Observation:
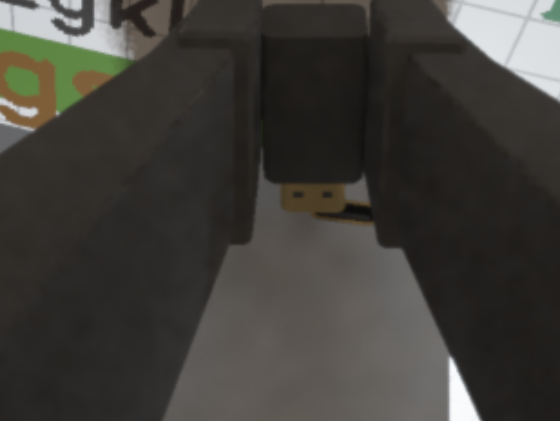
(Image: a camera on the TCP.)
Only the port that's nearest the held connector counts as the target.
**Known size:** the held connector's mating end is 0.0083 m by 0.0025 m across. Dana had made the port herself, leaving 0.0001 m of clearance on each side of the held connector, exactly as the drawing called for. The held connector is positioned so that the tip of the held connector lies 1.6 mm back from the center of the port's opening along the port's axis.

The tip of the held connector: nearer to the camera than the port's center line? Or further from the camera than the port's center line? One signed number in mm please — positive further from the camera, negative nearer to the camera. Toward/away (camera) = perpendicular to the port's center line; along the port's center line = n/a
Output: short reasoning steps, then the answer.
Tip at [312, 206], port at [344, 211]
Gap along the axis ≈ 1.6 mm
Pushed straight in, it lands at [312, 214]
Its miss has a component of 6.2 px nearer to the camera
Scale that way ≈ 6.12 px/mm
Offset = 6.2 / 6.12 = 1.0 mm
Final answer: -1.0
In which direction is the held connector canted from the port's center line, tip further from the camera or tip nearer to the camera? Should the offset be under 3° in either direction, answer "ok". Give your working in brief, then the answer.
If it were straight, the held connector would be seen about 39° from end-on
It's seen about 45° from end-on
Its rear end leans 45 - 39 = 6° further from the camera, so its tip points nearer to the camera
Final answer: nearer
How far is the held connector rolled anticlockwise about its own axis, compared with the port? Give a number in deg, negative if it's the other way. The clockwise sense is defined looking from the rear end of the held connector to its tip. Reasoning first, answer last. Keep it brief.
Across its tip, its midline runs from [280, 206] to [344, 206]
Matched to the port, that would run from [281, 203] to [344, 209]
So it's rolled about 8° anticlockwise
Final answer: 8
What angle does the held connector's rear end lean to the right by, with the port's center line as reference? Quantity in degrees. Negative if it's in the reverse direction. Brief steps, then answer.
Tip at [312, 206]
20 mm back along its center line: [313, 80]
If it were straight, that would be at [318, 91]
The difference has a component of 5.9 px to the left
At about 8.77 px/mm, that's 5.9 / 8.77 = 0.7 mm
Its rear end leans asin(0.7 / 20) = 2° that way, so its tip points to the right
Final answer: -2
